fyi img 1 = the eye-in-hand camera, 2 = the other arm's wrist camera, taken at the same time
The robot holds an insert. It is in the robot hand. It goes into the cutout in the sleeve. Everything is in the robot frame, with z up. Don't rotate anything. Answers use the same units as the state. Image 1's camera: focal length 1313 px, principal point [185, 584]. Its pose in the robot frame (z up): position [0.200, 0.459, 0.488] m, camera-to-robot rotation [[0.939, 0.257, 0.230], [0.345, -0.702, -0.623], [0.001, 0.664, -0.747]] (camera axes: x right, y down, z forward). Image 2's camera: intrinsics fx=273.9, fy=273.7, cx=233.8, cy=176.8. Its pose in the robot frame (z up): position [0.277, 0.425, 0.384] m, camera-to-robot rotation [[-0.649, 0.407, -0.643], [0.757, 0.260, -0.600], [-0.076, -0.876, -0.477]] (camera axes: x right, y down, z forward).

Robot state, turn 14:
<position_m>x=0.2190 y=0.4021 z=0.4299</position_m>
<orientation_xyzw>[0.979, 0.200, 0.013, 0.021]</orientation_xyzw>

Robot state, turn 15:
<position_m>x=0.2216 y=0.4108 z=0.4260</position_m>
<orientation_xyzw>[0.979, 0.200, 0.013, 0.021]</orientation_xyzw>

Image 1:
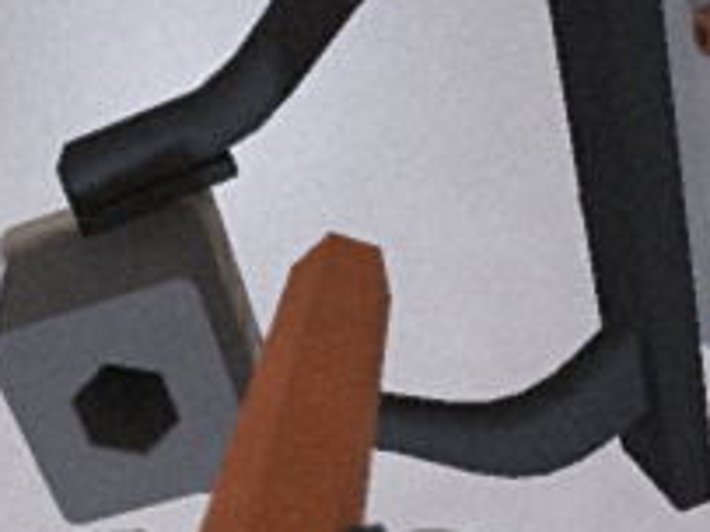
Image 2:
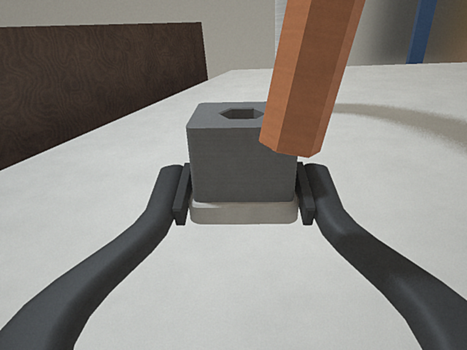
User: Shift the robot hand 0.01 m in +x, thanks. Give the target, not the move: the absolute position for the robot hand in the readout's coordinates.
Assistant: x=0.2316 y=0.4108 z=0.4260
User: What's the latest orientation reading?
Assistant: [0.979, 0.200, 0.013, 0.021]
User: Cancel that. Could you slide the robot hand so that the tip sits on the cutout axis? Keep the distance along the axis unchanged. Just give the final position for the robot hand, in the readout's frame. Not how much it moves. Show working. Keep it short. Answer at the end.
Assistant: Now at x=0.2216 y=0.4108 z=0.4260
Move by x=-0.0159 y=-0.0233 z=0.0003
x: 0.2216 - 0.0159 = 0.2057
y: 0.4108 - 0.0233 = 0.3875
z: 0.4260 + 0.0003 = 0.4263
=> x=0.2057 y=0.3875 z=0.4263
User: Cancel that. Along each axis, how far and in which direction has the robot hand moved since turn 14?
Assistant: x=0.0026 y=0.0087 z=-0.0039
